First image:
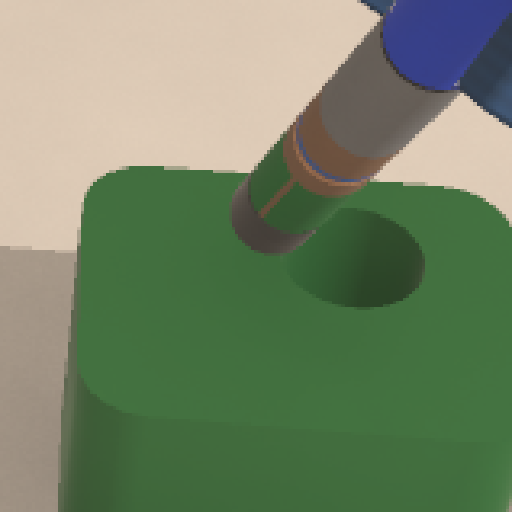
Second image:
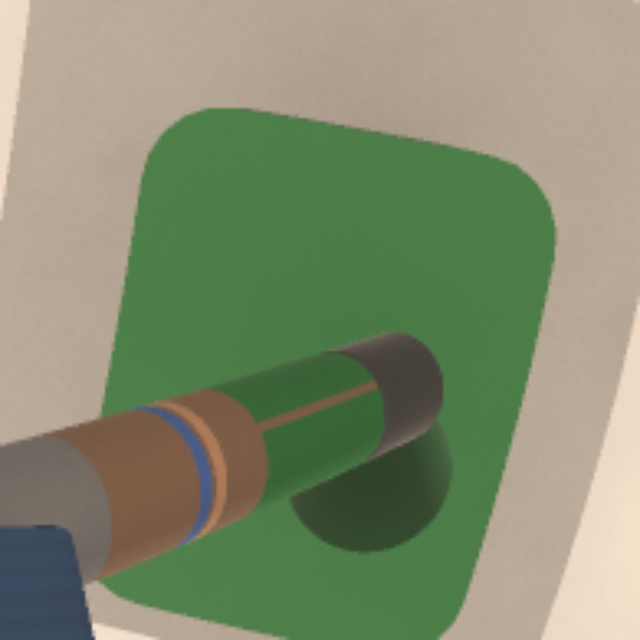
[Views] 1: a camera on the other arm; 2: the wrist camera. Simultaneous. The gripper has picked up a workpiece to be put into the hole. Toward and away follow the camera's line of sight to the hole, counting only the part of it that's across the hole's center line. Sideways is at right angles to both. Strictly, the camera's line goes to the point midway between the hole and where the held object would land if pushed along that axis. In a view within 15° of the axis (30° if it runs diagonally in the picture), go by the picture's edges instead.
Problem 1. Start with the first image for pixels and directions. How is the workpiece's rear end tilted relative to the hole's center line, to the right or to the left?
right
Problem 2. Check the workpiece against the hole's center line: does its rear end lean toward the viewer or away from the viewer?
toward
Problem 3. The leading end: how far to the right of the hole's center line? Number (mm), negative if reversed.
-11.4
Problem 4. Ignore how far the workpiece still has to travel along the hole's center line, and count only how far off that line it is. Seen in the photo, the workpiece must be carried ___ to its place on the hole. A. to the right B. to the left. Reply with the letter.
A
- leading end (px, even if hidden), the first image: (270, 215)
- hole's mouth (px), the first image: (352, 256)
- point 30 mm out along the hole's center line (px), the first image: (387, 88)
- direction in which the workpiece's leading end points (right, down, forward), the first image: [-0.01, 0.26, 0.97]
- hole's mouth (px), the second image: (369, 471)
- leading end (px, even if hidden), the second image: (400, 384)
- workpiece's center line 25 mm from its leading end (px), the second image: (268, 436)
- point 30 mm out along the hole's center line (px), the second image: (385, 576)
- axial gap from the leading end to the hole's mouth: 6.4 mm
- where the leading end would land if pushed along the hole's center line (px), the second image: (395, 371)
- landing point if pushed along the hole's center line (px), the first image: (264, 249)
